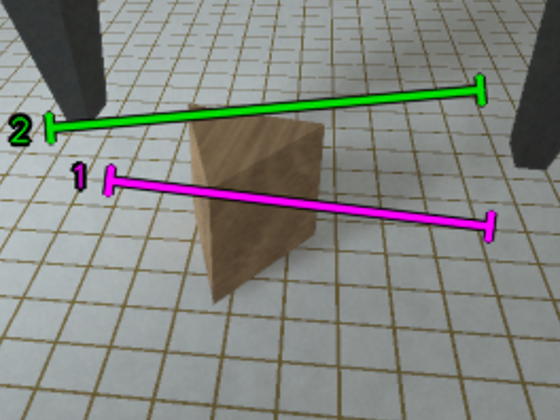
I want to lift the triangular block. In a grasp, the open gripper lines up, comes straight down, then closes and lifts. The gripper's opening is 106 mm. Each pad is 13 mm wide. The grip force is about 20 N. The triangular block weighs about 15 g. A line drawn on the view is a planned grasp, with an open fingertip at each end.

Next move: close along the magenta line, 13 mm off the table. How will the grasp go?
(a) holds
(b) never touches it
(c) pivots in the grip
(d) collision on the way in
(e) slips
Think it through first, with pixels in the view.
Open fingertips: (109, 180) and (489, 226)
Way in: clear.
The fingers overlap it by 24 mm from their tips.
Width at the pads: 35 mm
Once gripped, the pads press on it about 5° from head-on.
Weight: about 15 g
Center of mass: (240, 195), 8 mm horizontally from the middle of where it's gripped
The pads can hold that.
Answer: a
